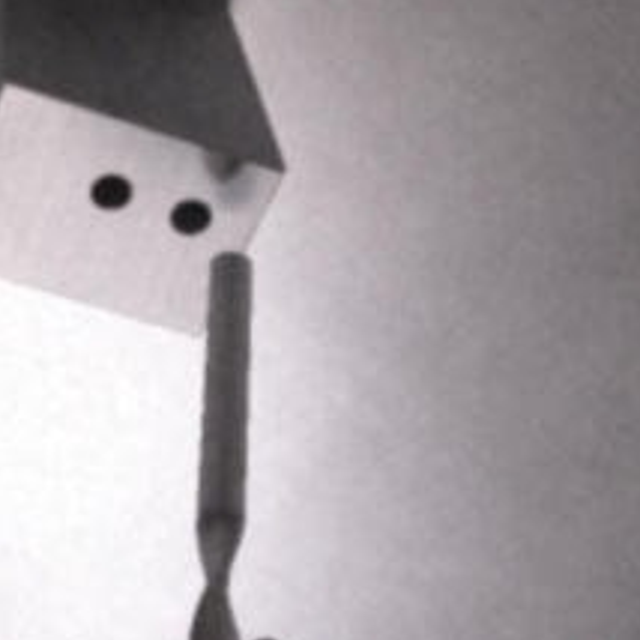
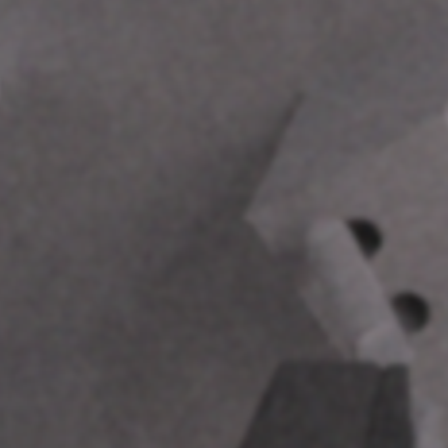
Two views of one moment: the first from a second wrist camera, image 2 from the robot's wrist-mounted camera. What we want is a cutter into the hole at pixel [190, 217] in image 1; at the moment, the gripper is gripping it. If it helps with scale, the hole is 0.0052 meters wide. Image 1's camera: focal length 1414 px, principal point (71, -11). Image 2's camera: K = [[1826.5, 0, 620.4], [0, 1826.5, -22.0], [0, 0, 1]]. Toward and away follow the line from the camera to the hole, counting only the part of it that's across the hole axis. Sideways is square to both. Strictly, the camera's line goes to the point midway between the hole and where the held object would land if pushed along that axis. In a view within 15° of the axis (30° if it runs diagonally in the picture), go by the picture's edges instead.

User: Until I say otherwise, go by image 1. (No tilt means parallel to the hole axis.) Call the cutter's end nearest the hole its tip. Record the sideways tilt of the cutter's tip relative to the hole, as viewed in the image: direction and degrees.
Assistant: Right, 13°
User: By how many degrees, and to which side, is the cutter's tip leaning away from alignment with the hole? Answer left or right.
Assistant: 13 degrees, right
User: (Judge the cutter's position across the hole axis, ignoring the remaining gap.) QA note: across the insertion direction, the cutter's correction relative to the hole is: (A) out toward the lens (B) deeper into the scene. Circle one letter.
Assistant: A
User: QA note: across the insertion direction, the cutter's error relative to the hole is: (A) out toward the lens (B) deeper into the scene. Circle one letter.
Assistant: B
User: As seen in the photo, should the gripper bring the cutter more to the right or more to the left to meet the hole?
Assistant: It should bring it more to the left.
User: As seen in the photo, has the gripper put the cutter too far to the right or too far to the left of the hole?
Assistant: It has put it too far to the right.
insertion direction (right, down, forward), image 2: [0.00, -0.27, 0.96]
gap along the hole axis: 8 mm
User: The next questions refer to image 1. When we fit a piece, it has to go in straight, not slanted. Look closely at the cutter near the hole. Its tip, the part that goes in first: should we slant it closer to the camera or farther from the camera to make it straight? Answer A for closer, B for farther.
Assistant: B
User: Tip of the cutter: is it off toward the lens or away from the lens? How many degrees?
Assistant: Toward the lens, 13°
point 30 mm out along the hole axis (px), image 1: (228, 384)
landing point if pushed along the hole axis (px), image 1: (222, 225)
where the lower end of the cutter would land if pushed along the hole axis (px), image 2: (338, 211)
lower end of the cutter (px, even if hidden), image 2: (327, 240)
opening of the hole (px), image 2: (359, 239)
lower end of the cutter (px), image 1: (231, 262)
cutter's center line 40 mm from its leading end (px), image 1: (217, 601)
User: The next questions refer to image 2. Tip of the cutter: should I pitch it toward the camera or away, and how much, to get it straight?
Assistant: Toward, 12°
